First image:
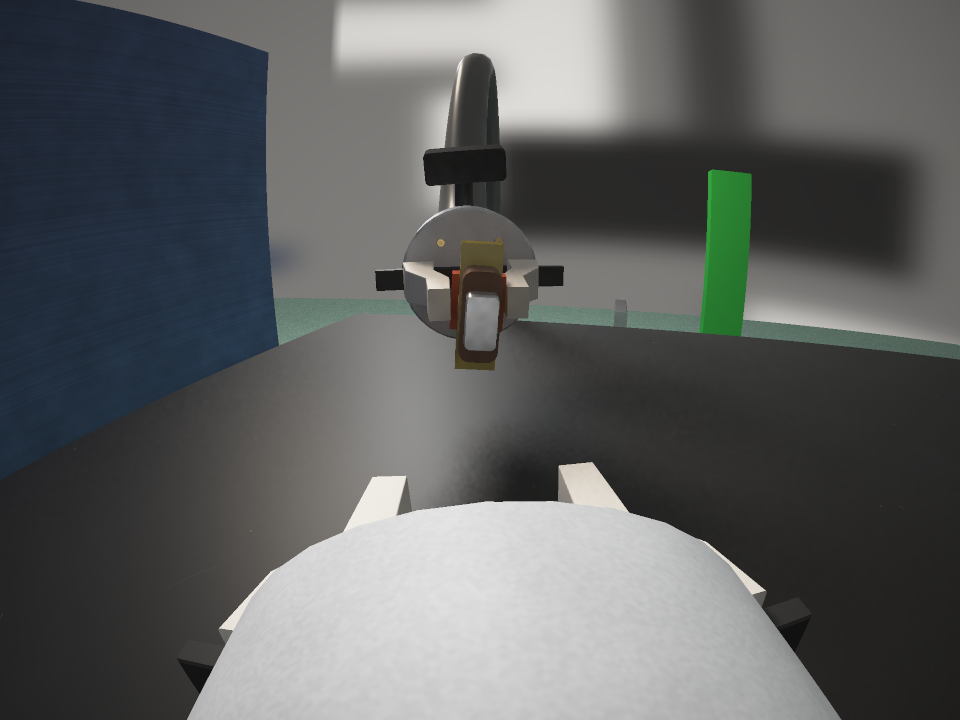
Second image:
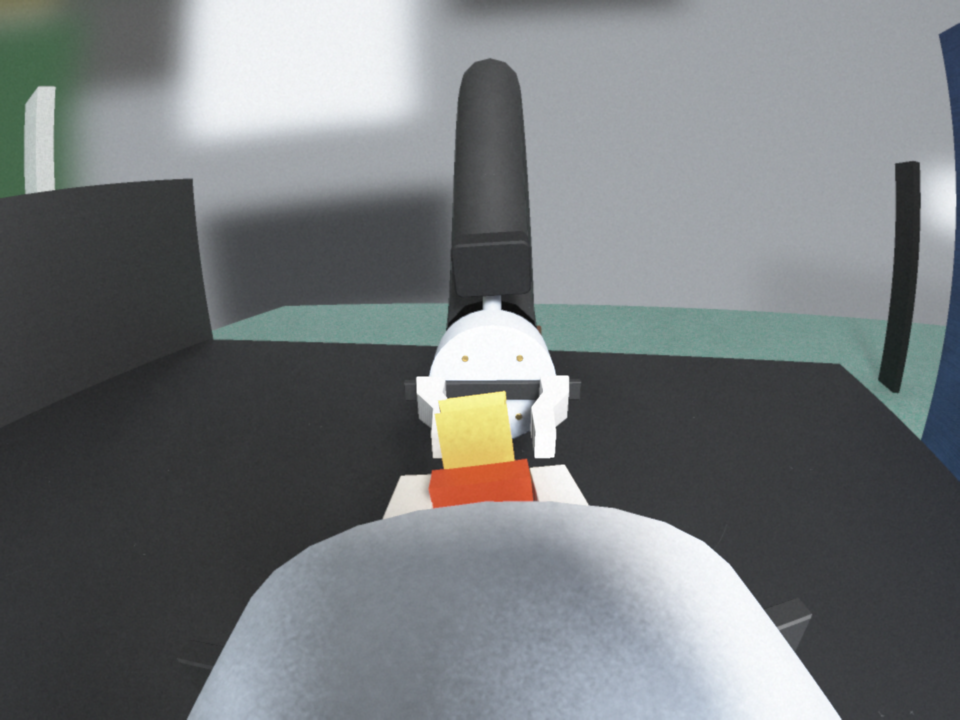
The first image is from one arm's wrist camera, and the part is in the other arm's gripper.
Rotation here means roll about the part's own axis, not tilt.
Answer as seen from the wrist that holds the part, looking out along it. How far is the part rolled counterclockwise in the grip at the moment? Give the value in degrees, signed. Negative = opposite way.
+4.4
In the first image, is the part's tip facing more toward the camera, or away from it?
Toward
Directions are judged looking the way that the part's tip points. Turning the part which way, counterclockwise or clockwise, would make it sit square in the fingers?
Clockwise
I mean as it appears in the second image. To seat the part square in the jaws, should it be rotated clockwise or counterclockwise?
Clockwise
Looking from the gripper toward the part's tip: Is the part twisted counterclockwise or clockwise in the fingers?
Counterclockwise
